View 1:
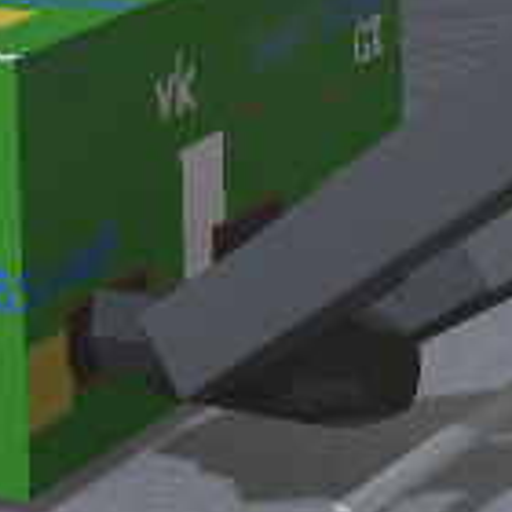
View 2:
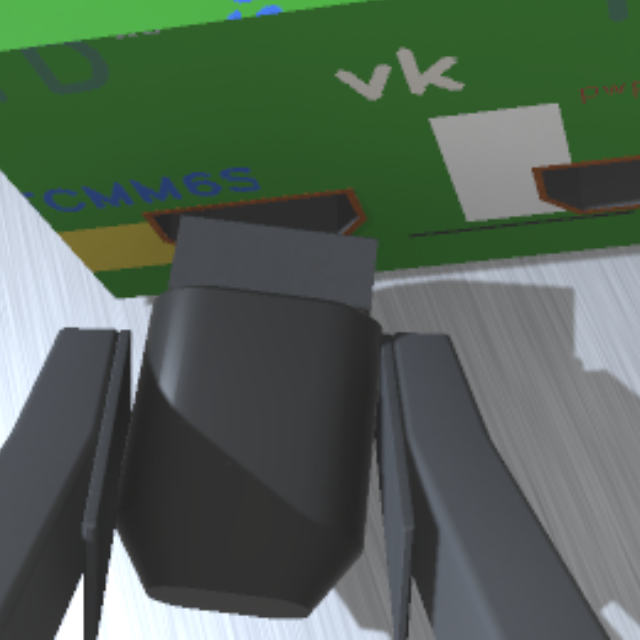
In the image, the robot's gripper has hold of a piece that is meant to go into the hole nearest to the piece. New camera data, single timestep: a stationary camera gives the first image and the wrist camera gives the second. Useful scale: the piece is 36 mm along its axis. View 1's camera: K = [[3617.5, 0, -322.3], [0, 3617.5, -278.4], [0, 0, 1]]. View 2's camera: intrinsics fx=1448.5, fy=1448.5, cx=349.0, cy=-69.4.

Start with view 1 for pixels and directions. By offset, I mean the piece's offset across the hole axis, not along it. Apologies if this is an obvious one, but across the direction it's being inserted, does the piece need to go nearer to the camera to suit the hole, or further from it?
nearer
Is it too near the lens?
No
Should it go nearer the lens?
Yes
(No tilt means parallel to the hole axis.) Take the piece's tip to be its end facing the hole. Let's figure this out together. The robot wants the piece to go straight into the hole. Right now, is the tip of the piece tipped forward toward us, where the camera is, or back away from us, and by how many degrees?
Back away from us, 6 degrees.
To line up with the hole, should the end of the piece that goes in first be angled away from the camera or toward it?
toward
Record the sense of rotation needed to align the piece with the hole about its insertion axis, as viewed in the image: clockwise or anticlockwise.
anticlockwise
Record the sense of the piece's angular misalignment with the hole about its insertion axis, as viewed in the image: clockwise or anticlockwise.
clockwise
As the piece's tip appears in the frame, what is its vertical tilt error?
Tip tilted up
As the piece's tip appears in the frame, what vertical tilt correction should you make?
Tip tilted down
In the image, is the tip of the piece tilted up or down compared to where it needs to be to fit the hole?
up
